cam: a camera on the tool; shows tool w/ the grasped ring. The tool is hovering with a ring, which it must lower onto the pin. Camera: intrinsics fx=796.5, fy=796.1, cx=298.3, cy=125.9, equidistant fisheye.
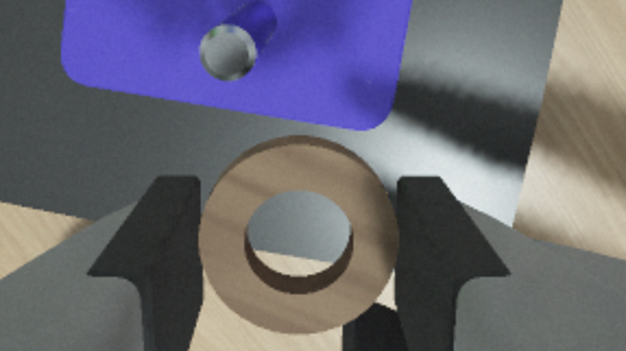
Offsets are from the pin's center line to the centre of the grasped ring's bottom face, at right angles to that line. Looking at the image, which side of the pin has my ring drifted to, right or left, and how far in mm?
Right, 12.6 mm
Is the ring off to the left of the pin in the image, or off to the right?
It's off to the right.
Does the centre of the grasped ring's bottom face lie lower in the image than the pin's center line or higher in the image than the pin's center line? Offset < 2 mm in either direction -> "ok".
Lower
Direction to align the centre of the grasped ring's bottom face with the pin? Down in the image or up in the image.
Up
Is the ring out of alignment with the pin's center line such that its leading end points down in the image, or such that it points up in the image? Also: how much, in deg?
Down, 4 deg
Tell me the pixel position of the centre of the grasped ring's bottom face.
[298, 227]
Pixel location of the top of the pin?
[226, 54]
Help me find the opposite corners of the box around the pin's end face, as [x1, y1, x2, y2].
[204, 32, 248, 75]
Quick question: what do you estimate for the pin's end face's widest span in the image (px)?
44 px
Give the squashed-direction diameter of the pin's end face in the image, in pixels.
43 px
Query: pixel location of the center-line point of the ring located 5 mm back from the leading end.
[298, 238]
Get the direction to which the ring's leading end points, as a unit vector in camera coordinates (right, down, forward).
[0.00, -0.17, 0.99]
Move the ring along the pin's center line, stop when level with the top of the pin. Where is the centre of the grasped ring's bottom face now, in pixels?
[304, 184]
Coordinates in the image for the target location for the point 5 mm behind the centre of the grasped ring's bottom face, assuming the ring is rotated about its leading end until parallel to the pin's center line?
[296, 241]
